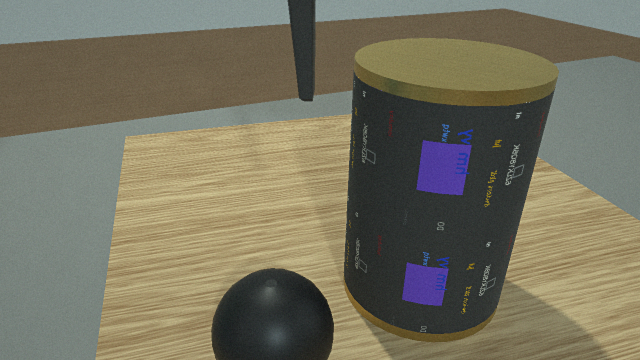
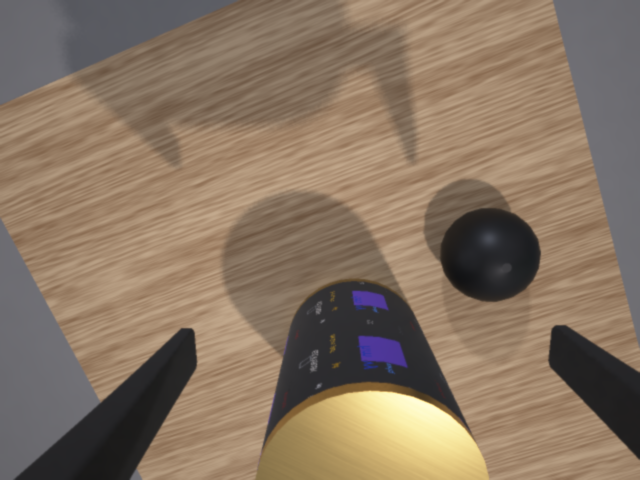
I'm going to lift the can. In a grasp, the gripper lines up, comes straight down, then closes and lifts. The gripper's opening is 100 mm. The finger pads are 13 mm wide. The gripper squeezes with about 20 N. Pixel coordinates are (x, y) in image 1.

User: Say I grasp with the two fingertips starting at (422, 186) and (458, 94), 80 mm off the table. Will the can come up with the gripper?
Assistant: Yes.
